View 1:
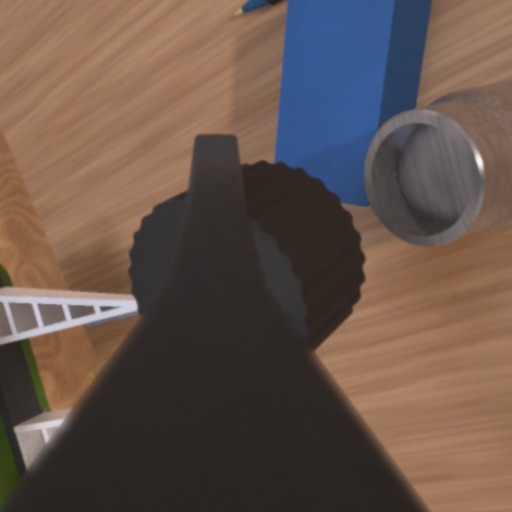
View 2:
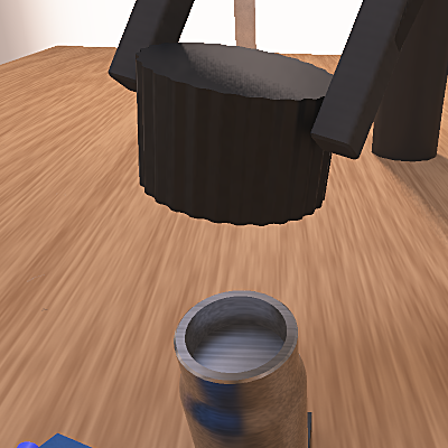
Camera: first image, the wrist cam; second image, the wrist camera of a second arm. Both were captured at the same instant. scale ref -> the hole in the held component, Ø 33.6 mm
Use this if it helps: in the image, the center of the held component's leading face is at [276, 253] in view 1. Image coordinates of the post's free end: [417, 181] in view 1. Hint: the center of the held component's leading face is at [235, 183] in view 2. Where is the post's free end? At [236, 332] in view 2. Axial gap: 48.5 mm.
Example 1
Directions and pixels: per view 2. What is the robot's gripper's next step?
Swing the held component's back end 10° left and 11° towards the camera, pivoting on its leading end. Move the held component 4.3 mm left and 2.2 mm away from the camera. Then push it straight on.
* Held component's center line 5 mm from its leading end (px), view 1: [263, 262]
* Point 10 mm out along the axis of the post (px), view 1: [392, 189]
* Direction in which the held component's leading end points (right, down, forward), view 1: [0.56, -0.39, 0.73]
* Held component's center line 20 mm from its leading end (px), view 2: [242, 83]
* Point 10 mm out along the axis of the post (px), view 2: [232, 306]
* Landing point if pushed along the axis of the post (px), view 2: [253, 336]
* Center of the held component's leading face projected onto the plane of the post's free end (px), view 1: [419, 201]
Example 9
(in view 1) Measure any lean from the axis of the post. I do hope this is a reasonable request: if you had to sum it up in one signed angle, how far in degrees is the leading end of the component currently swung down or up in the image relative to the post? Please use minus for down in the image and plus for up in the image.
+9°
